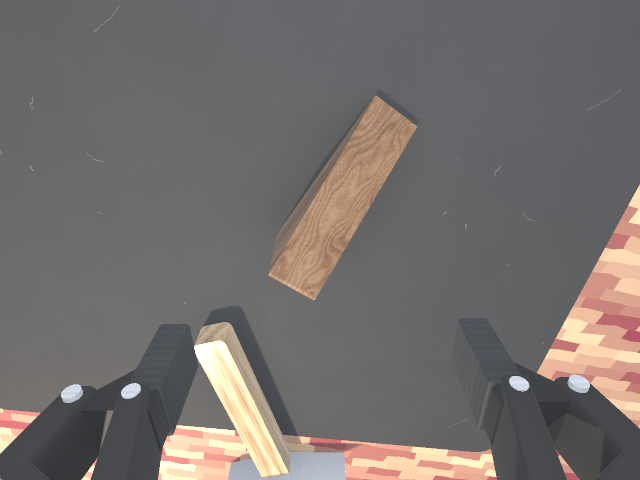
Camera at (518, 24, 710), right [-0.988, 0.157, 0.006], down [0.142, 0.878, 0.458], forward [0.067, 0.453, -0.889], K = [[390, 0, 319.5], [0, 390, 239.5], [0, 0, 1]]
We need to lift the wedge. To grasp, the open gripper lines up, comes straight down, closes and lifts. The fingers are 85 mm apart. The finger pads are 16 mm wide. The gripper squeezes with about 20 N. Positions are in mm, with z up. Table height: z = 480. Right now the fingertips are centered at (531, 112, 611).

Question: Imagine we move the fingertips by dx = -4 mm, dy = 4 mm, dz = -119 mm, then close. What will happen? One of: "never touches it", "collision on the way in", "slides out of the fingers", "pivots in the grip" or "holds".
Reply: holds
